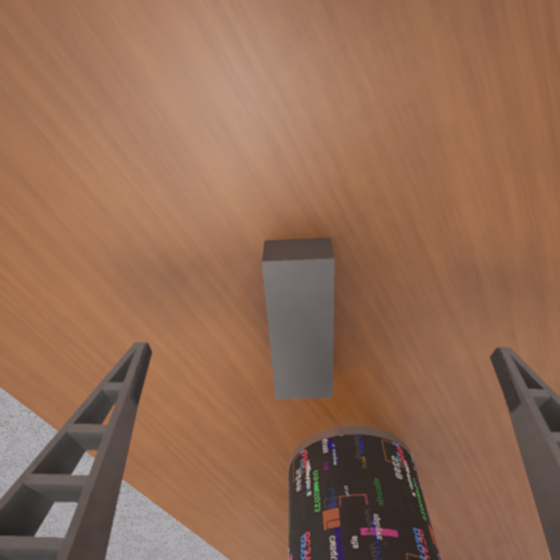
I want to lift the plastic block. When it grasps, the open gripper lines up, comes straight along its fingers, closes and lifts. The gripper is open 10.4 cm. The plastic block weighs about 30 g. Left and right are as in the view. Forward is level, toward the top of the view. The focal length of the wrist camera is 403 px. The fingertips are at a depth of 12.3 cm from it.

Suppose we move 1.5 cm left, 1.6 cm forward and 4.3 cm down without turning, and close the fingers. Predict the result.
It slips out as the fingers close.

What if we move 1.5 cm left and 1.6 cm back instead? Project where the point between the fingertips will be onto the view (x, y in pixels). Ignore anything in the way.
[270, 385]

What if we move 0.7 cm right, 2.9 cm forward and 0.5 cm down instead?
[349, 259]

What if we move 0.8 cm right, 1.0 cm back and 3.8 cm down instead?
[332, 301]

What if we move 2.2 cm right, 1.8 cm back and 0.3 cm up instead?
[387, 397]

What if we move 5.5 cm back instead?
[312, 456]

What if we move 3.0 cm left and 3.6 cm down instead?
[235, 282]

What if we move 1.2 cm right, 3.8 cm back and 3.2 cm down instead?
[339, 363]

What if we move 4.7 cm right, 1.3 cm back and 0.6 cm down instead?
[459, 368]
